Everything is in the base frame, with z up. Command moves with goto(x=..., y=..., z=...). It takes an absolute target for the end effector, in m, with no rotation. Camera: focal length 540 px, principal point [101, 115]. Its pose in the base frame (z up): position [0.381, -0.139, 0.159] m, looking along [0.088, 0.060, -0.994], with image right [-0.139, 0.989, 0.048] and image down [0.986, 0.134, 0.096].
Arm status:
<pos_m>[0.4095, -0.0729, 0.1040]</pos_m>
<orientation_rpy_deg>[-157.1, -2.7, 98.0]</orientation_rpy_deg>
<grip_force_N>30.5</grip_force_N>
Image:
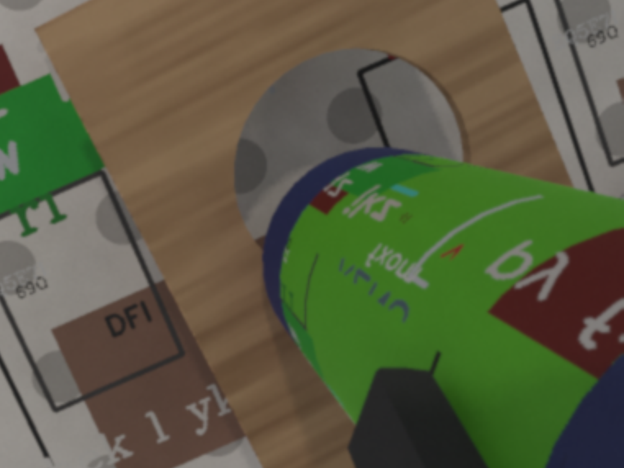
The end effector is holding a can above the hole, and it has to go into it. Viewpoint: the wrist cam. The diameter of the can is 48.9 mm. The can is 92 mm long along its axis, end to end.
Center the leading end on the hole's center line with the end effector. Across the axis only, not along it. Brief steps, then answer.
Now at [0.4095, -0.0729, 0.1040]
Move by [-0.0172, -0.0025, 0.0000]
x: 0.4095 - 0.0172 = 0.3923
y: -0.0729 - 0.0025 = -0.0754
z: 0.1040 + 0.0000 = 0.1040
Answer: goto(x=0.3923, y=-0.0754, z=0.1040)
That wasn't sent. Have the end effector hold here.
goto(x=0.4095, y=-0.0729, z=0.1040)
